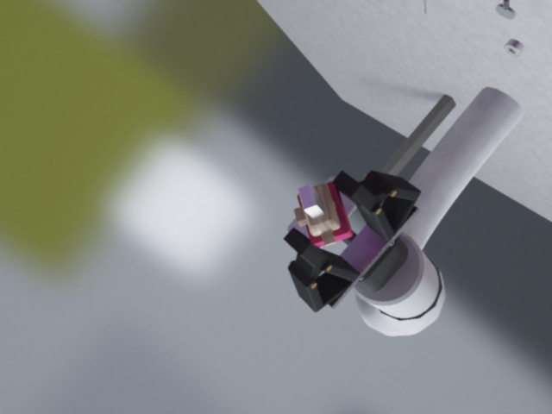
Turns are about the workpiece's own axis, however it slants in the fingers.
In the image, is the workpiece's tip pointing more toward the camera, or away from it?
toward
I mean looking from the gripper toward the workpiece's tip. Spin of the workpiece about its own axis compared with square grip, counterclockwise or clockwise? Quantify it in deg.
31° counterclockwise
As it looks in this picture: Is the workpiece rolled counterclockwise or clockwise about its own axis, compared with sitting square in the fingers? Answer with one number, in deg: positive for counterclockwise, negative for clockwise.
-31
